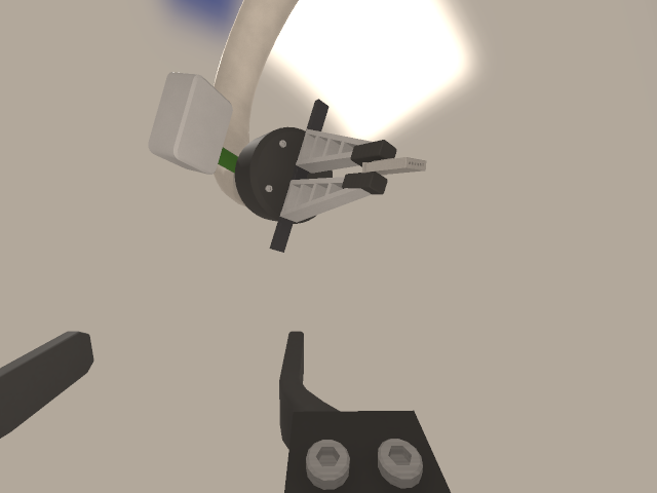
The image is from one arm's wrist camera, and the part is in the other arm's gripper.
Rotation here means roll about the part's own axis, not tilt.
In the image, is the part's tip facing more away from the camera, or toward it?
toward

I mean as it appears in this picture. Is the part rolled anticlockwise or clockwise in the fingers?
anticlockwise
